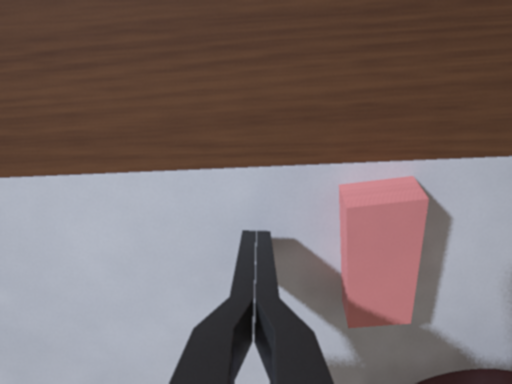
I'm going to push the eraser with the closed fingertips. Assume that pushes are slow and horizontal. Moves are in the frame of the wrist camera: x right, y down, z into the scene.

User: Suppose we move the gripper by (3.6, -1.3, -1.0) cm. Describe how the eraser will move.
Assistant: It slides, and turns clockwise by about 25° (seen from above).
